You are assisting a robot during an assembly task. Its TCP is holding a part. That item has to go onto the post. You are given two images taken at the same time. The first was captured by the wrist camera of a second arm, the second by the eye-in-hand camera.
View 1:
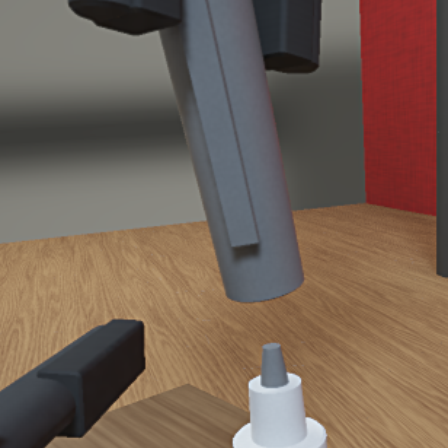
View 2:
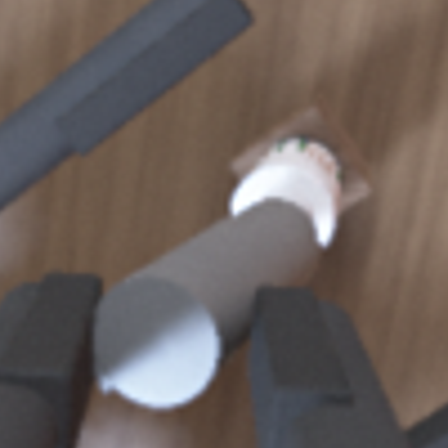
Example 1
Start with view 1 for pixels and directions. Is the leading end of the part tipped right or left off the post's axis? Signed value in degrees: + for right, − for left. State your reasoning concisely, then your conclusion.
Leading end at (265, 286)
30 mm back along its center line: (230, 127)
If it were straight, that would be at (250, 123)
The difference has a component of 20.2 px left
At about 5.67 px/mm, that's 20.2 / 5.67 = 3.6 mm
Its rear end leans asin(3.6 / 30) = 7° that way, so its leading end points right
=> +7
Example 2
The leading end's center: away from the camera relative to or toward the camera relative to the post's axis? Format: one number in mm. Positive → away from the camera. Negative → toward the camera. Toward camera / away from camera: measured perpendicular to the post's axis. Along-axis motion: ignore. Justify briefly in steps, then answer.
View 1: leading end at (265, 286), post at (271, 346)
View 2: leading end at (274, 244), post at (272, 238)
Let g be the gap along the axis, d the offset away from view 1's camera, and s the offset to the right in view 1
s ≈ -0.1 mm
In view 1 it looks 11.7 mm out along the axis: 0.94 g + 0.33 d = 11.7
In view 2 it looks 0.8 mm out along the axis: 0.23 g - 0.89 d + 0.39 s = 0.8
Solving: g = 11.7 mm, d = 2.1 mm
=> +2.1
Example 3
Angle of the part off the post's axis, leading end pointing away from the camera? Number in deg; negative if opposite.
+6
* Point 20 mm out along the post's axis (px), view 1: (262, 246)
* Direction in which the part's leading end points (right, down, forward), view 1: [0.16, 0.88, 0.45]
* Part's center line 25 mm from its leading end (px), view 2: (231, 279)
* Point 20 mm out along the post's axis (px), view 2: (261, 265)
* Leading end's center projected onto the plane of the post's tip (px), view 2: (281, 230)
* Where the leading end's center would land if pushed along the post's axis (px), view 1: (270, 342)
